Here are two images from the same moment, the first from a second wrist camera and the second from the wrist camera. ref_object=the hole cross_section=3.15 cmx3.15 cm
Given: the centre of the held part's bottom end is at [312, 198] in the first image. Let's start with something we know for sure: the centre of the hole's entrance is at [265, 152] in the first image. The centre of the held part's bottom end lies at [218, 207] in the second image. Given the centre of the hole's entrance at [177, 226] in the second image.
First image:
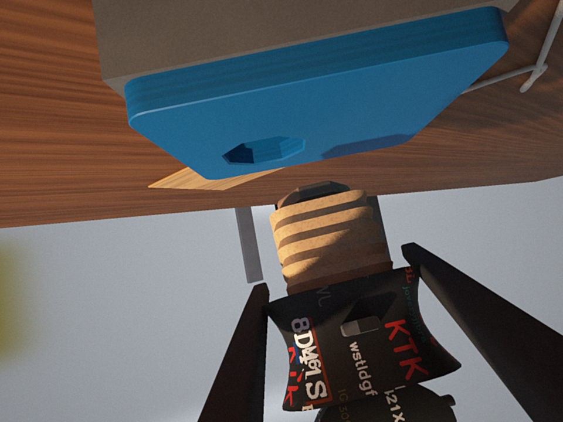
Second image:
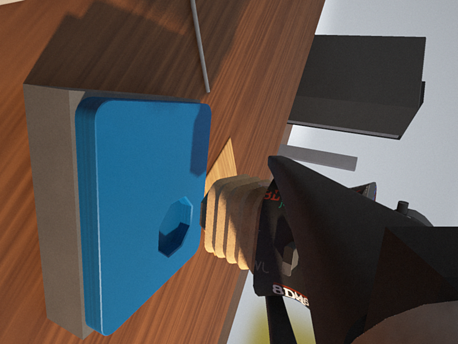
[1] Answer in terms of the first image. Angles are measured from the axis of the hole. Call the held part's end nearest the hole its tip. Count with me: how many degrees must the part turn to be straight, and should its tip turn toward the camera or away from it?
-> 16 degrees, toward the camera.
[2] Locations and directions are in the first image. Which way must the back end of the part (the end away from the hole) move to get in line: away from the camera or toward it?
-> Away from the camera
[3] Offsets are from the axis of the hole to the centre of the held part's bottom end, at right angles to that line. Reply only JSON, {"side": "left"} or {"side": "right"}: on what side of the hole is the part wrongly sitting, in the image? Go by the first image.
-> {"side": "right"}
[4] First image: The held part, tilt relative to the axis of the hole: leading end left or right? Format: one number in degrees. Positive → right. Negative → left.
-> -4
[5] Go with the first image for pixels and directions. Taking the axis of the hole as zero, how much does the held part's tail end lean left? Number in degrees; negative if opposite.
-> -4
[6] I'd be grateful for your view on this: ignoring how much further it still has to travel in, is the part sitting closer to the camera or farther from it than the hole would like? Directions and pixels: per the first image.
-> farther
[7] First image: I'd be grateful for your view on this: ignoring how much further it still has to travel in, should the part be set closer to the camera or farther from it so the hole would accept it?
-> closer
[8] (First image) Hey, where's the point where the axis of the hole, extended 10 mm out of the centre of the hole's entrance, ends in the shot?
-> [269, 176]
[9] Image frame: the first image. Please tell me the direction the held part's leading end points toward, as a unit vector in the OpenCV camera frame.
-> [-0.23, -0.90, 0.37]
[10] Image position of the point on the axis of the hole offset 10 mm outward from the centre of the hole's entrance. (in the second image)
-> [192, 231]
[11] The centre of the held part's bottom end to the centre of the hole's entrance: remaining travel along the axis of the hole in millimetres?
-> 21 mm
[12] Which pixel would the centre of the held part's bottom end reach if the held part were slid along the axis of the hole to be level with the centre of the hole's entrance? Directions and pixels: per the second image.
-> [184, 197]
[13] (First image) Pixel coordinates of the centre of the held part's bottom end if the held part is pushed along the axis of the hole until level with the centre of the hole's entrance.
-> [302, 150]
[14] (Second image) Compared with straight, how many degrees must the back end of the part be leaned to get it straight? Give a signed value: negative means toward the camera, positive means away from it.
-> +16°
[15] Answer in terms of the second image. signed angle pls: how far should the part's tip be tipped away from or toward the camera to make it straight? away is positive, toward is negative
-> -16°
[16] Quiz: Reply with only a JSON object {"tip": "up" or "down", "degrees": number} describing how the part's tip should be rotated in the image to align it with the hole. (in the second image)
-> {"tip": "down", "degrees": 4}
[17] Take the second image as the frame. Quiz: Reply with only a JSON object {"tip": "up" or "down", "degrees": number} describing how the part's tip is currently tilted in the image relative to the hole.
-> {"tip": "up", "degrees": 4}
